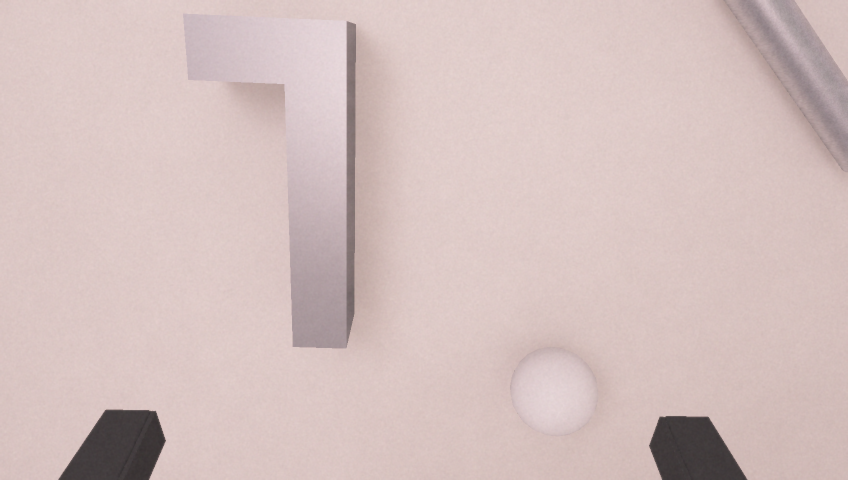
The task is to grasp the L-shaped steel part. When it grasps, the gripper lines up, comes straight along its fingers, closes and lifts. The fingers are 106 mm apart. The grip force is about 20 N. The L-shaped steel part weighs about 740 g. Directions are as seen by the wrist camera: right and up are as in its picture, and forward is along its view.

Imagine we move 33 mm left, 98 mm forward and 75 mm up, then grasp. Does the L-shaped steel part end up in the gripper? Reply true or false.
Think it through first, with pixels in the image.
Open fingertips: [189, 146] and [468, 152]
Their height above the table: 8 mm
Way in: clear.
The fingers overlap it by 25 mm from their tips.
Width at the pads: 20 mm
Once gripped, the pads press on it head-on.
Weight: about 740 g
Center of mass: [308, 160]
The pads can hold that.
Answer: true

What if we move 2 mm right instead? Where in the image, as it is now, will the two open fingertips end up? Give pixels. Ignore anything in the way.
[172, 425] and [664, 430]

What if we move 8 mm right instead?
[196, 425] and [688, 430]

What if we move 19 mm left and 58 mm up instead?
[71, 152] and [564, 162]
